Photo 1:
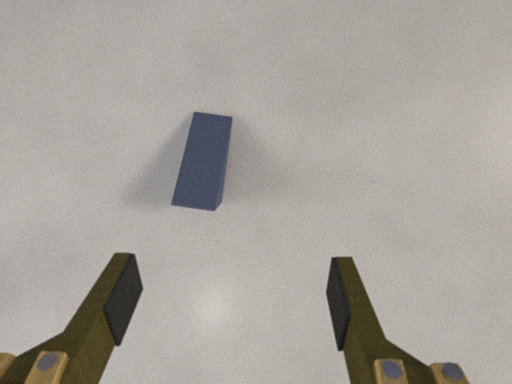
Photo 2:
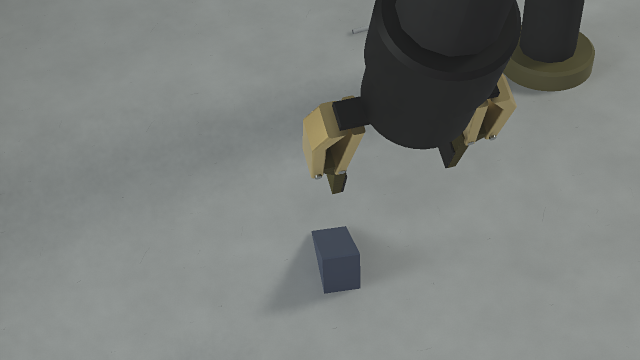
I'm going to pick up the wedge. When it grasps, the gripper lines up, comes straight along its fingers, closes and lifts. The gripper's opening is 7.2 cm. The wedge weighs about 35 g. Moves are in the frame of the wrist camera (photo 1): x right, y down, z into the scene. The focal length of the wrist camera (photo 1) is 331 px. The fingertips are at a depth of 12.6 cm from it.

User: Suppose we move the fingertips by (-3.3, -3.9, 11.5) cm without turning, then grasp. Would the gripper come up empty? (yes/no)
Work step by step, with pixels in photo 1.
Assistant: Open fingertips: (149, 180) and (248, 181)
Their height above the table: 1.0 cm
Way in: clear.
The fingers overlap it by 3.4 cm from their tips.
Width at the pads: 3.0 cm
Once gripped, the pads press on it head-on.
Weight: about 35 g
Center of mass: (203, 171)
The pads can hold that.
Answer: no
